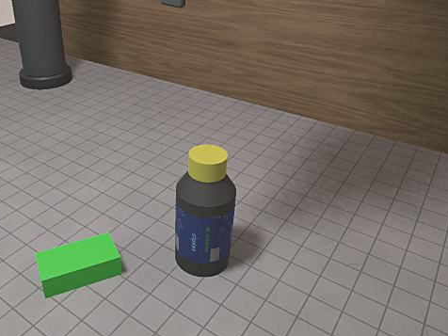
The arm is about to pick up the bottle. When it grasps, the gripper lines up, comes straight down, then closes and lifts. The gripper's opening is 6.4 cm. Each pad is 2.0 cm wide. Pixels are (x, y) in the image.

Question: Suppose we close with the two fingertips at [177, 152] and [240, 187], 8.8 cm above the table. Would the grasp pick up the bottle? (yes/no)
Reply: yes
